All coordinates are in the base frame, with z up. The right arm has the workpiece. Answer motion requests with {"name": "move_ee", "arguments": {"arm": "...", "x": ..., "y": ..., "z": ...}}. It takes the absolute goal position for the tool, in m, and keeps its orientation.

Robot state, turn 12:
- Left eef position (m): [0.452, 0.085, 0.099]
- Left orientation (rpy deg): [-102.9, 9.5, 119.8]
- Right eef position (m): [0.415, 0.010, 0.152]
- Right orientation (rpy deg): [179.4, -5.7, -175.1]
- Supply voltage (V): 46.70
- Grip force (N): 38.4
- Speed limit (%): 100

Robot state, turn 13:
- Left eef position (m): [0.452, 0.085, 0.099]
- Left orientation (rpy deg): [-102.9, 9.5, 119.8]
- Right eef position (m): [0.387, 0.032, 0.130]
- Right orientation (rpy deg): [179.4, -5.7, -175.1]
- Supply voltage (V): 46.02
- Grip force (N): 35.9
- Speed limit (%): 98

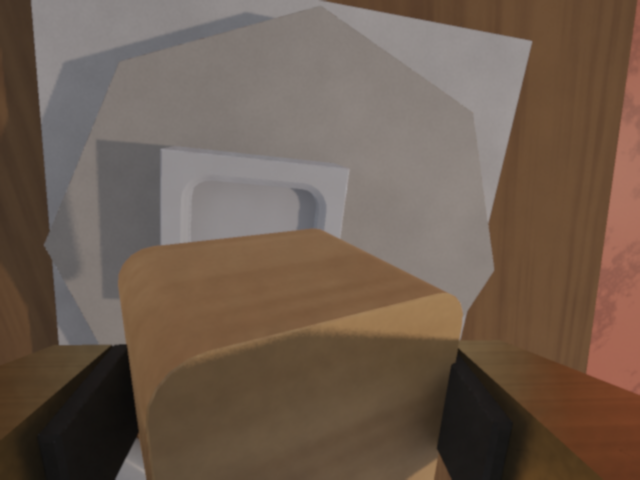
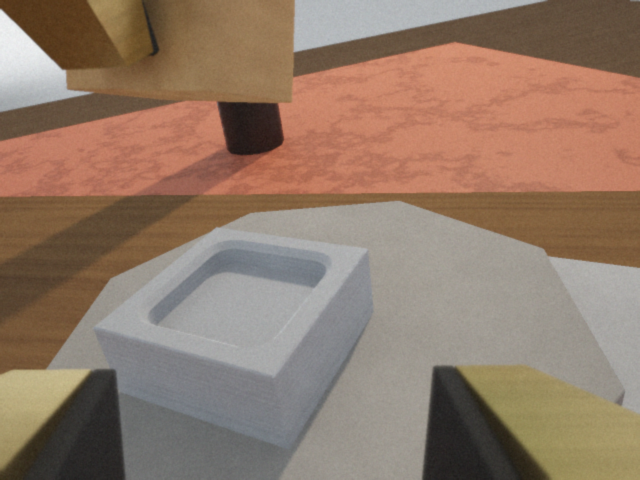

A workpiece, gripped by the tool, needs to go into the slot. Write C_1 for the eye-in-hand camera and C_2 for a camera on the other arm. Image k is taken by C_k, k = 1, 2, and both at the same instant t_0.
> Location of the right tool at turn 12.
[0.415, 0.010, 0.152]
